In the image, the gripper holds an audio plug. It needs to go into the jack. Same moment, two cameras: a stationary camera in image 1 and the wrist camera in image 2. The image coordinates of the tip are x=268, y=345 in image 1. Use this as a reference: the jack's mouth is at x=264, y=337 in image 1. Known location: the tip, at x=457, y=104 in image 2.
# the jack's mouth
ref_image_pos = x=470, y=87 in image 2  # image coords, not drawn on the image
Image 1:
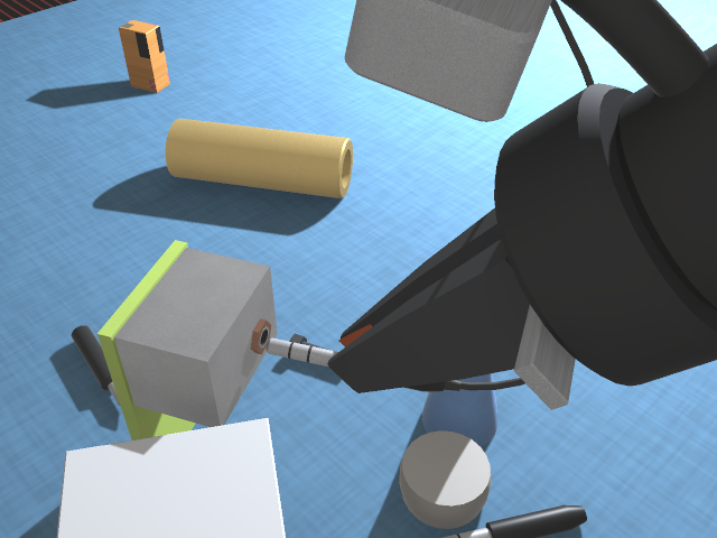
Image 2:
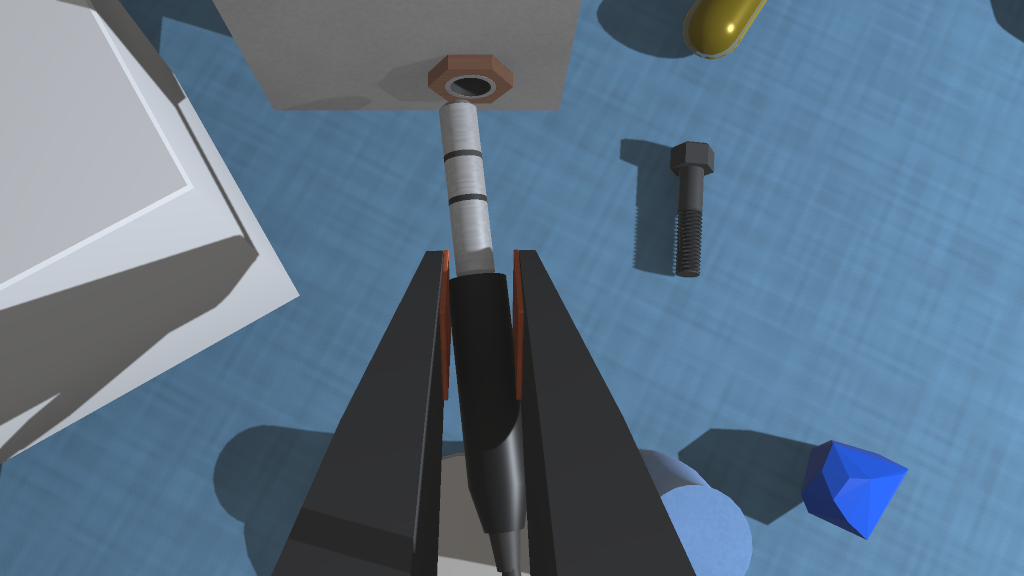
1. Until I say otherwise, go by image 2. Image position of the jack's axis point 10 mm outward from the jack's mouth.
x=470, y=142

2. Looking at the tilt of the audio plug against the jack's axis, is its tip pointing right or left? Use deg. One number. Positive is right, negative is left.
-6

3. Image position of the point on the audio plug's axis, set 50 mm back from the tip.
x=490, y=402

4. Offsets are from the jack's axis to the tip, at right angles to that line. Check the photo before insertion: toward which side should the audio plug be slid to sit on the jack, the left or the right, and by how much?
The right, 2.3 mm

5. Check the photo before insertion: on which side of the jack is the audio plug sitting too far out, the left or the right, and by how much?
The left, 2.3 mm

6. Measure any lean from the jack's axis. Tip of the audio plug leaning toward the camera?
Yes

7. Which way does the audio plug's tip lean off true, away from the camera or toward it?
Toward

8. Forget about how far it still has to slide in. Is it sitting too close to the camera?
No

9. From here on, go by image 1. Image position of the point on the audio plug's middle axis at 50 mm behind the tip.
x=393, y=372

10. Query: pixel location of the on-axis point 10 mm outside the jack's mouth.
x=287, y=343

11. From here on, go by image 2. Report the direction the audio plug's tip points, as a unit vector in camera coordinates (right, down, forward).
[-0.12, -0.98, 0.16]

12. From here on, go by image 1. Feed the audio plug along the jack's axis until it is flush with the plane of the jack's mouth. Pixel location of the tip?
x=261, y=343

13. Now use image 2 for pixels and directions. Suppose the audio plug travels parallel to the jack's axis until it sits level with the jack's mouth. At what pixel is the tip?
x=457, y=90
